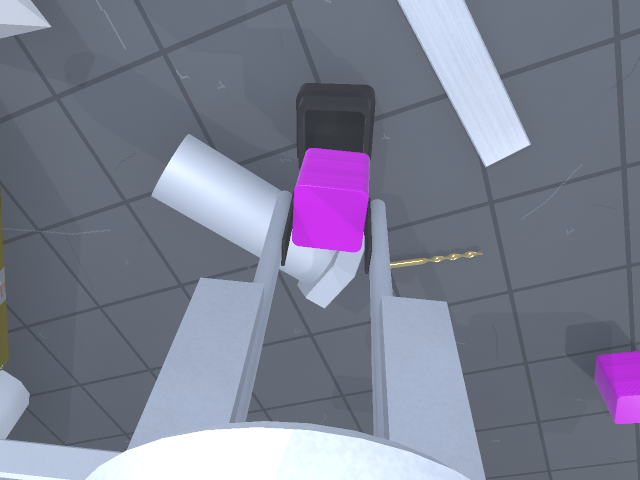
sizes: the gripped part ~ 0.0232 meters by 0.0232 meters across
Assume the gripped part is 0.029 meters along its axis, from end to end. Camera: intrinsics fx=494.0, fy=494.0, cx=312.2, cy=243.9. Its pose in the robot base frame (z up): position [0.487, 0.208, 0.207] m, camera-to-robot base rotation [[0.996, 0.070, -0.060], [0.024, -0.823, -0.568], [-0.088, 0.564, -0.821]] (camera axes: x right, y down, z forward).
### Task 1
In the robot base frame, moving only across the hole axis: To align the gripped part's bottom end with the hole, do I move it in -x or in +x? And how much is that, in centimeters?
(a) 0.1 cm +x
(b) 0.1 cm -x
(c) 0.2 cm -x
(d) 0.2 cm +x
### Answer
c
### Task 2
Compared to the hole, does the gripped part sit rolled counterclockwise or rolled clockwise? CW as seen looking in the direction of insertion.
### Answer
clockwise
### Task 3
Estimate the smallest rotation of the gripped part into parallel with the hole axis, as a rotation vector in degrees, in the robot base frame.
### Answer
[0, 1, 0]
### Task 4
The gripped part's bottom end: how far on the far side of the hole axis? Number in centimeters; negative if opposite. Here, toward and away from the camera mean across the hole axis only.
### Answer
0.6
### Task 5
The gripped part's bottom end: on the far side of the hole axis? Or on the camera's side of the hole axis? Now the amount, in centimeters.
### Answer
far side, 0.6 cm
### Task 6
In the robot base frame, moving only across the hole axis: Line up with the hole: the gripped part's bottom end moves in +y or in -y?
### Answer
+y
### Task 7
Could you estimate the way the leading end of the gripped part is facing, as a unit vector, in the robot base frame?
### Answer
[0.02, 0.00, -1.00]
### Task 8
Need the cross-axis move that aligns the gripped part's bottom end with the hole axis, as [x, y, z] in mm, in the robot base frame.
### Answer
[-2.3, 6.1, 0.0]
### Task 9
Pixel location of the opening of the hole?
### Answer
[333, 140]
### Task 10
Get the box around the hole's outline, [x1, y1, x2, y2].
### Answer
[302, 109, 366, 170]
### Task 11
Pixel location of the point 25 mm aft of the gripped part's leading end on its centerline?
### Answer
[329, 214]
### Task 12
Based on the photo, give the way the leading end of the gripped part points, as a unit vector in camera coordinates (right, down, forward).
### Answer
[0.11, -0.56, 0.82]
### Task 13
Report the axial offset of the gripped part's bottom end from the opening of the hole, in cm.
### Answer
2.1 cm
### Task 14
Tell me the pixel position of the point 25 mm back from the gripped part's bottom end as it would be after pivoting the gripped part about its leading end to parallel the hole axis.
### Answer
[331, 214]
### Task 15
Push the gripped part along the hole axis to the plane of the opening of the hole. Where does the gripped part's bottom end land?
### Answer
[338, 155]
